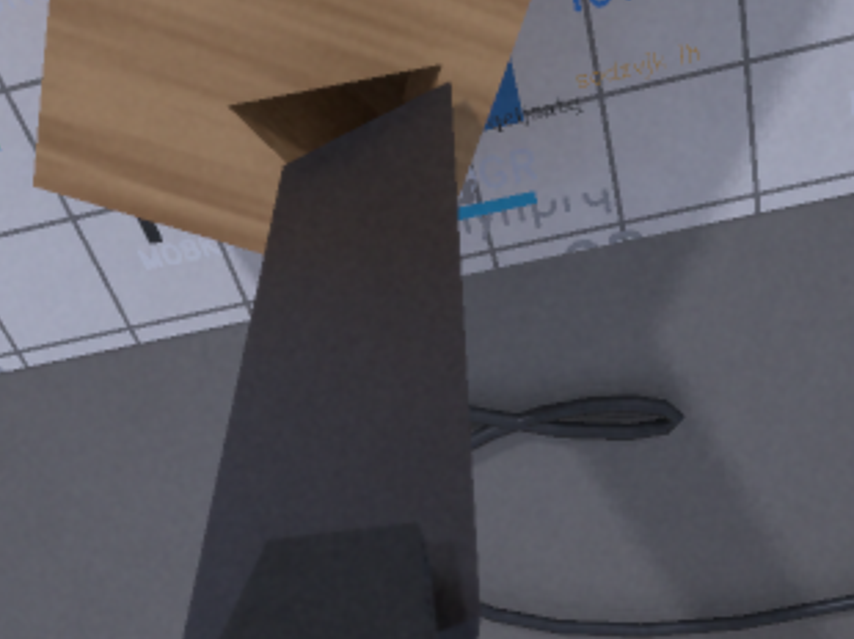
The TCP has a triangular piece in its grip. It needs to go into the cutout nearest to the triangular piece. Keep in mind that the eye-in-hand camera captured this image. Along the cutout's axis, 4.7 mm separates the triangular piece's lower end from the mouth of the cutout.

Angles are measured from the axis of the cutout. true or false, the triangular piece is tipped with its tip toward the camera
false
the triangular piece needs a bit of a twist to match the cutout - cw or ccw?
cw
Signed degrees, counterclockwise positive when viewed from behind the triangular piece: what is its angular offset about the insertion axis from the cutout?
+14.5
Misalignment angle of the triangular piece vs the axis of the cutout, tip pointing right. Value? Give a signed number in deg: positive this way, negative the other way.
-0.9
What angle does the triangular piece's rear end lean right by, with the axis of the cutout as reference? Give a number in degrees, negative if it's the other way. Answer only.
0.9
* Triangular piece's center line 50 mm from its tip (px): (384, 322)
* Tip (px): (391, 172)
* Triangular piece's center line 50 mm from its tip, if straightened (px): (374, 355)
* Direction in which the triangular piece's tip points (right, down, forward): [-0.03, -0.66, 0.75]
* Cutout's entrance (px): (350, 145)
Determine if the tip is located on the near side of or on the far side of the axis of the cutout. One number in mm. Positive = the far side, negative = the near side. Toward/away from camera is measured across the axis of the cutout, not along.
1.0
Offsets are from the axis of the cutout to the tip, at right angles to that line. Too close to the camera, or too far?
Too far.
